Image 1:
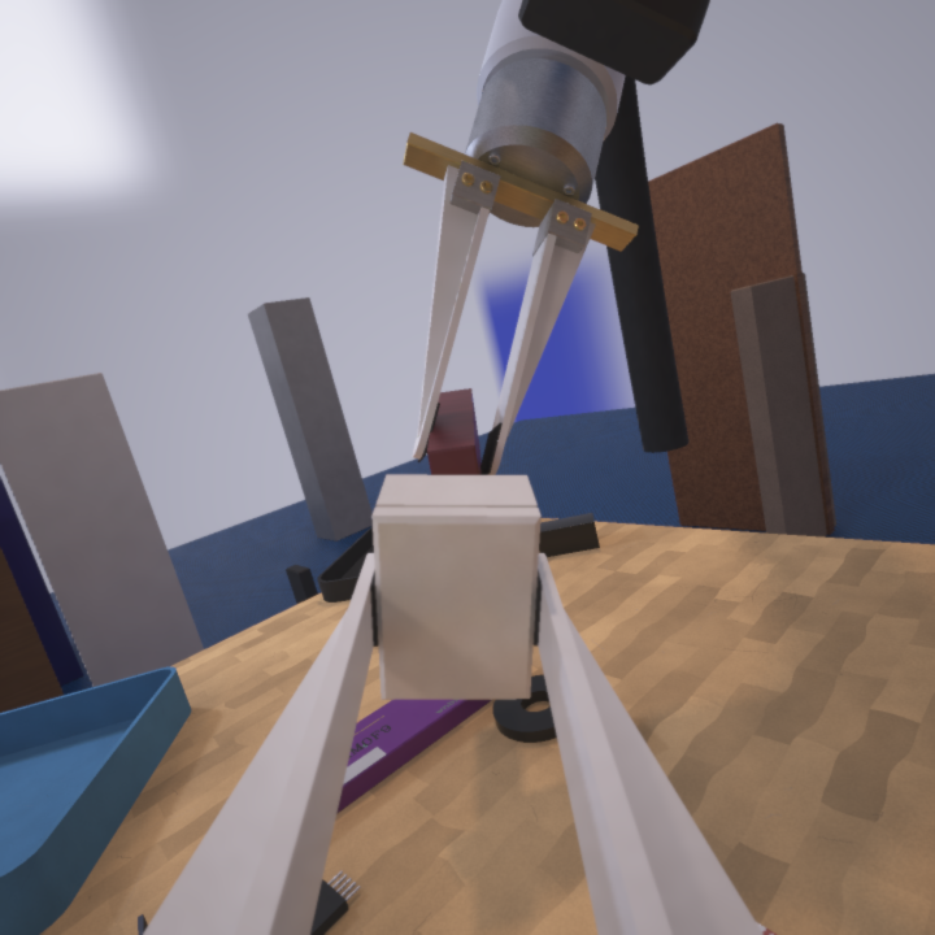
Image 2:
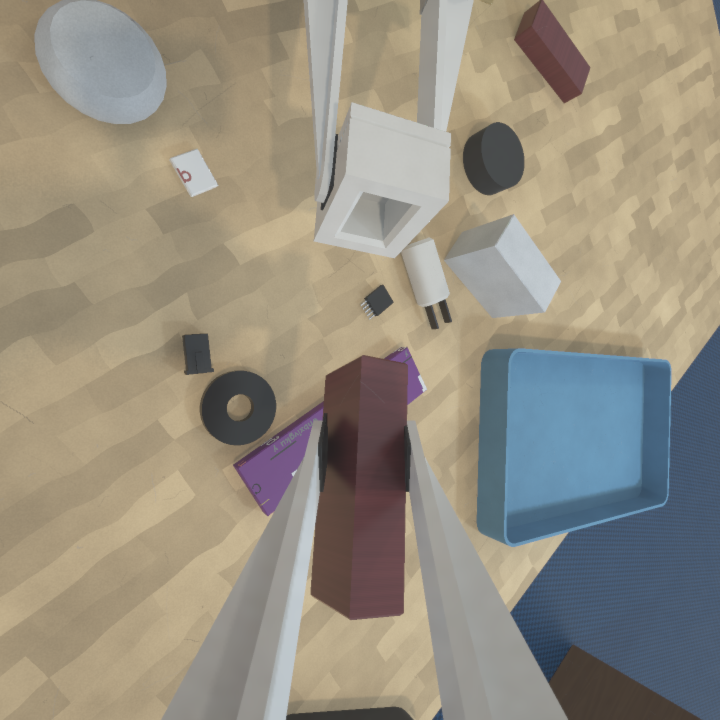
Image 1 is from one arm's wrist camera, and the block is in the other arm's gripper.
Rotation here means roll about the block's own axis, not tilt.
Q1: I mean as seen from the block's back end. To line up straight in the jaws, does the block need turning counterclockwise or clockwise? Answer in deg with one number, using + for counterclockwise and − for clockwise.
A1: 27
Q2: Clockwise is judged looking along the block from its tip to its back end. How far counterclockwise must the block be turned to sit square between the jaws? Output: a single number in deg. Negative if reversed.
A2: -27
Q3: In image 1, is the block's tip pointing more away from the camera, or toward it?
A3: Toward
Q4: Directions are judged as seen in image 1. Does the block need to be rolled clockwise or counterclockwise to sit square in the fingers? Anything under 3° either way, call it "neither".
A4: Clockwise
